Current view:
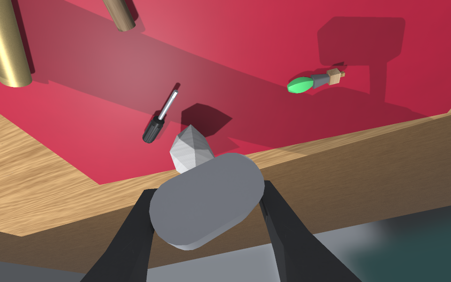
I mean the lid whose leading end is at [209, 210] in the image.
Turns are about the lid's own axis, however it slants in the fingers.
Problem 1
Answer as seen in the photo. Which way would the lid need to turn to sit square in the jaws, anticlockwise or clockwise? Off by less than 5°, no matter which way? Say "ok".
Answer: clockwise

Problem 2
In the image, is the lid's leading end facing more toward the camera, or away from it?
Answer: away

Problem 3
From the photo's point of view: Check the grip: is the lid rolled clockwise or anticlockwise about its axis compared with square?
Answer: anticlockwise

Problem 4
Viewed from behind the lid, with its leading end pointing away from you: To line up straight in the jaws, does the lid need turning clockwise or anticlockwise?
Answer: clockwise
